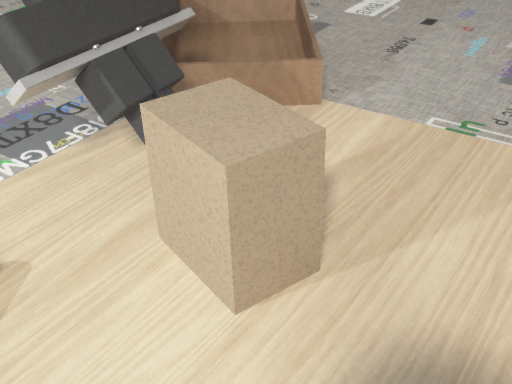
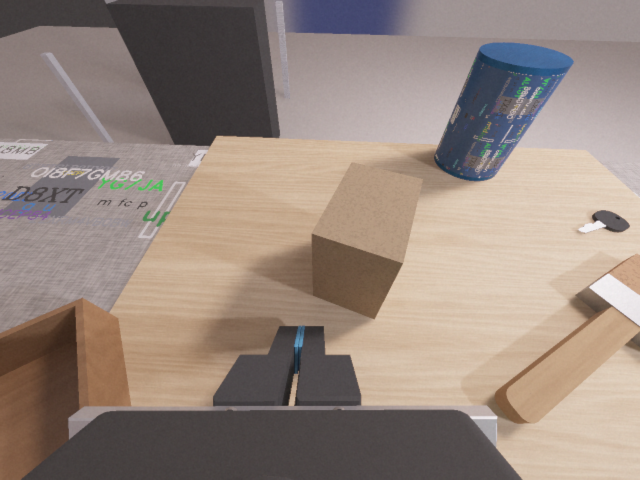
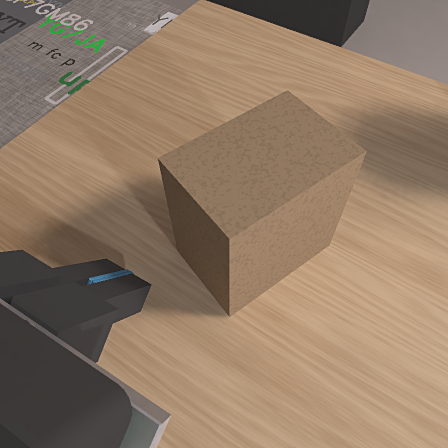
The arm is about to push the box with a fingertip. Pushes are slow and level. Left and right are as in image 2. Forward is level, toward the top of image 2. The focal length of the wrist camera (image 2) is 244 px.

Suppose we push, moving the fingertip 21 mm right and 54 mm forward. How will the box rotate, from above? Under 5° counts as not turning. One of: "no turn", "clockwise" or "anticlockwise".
clockwise

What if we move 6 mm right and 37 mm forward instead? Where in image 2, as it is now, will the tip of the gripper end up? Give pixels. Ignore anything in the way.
(312, 285)

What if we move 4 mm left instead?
(295, 336)

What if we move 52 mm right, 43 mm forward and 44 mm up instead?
(385, 243)

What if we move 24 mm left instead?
(264, 336)
